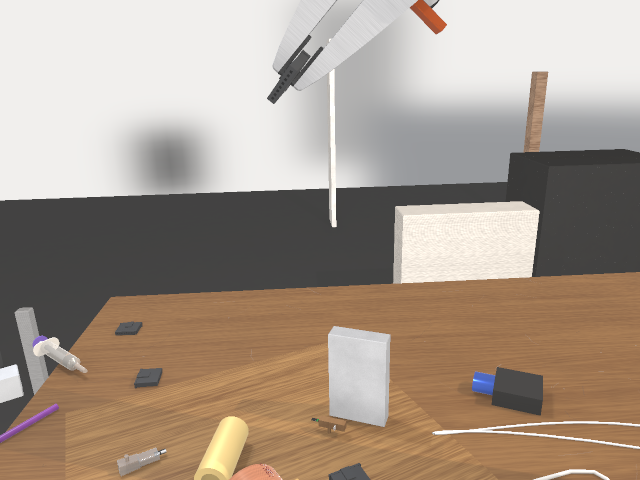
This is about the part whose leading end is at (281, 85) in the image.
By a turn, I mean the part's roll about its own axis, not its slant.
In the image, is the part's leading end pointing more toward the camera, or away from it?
Toward

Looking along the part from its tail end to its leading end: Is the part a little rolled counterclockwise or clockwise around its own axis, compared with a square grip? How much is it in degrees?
3° clockwise
